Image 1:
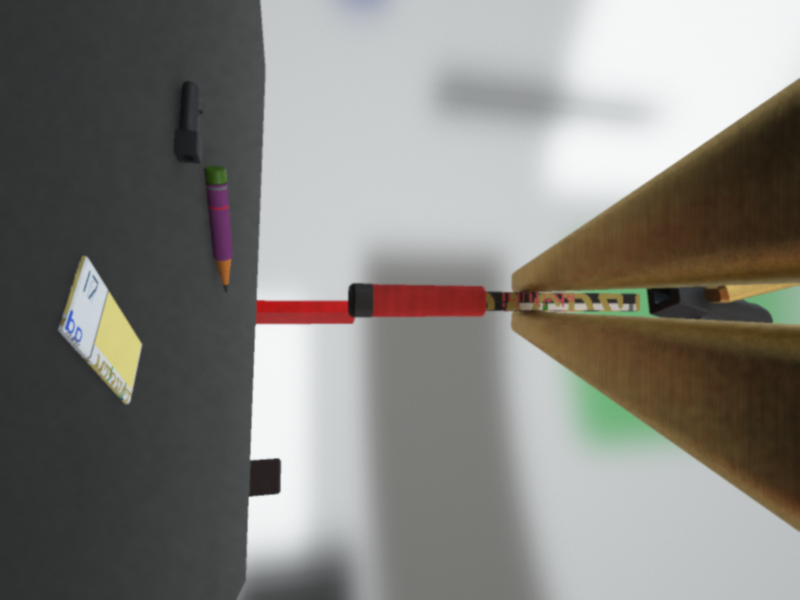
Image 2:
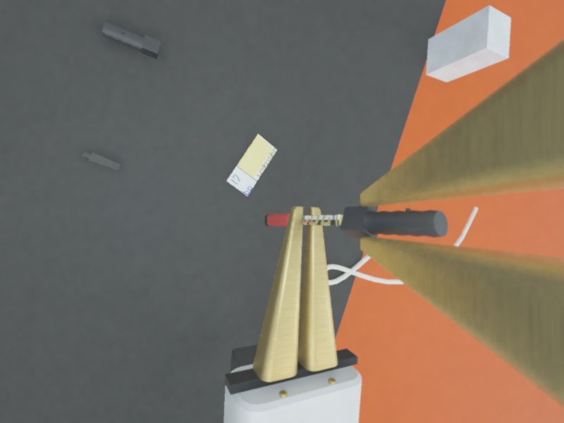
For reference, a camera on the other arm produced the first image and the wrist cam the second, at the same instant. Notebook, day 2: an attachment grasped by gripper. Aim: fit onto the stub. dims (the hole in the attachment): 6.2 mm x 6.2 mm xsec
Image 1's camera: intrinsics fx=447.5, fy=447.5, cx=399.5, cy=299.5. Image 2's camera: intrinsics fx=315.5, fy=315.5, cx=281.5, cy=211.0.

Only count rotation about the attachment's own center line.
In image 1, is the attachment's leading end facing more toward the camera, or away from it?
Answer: toward

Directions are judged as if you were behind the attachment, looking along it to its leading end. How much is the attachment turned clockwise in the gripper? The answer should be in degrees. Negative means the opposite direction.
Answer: +22.0
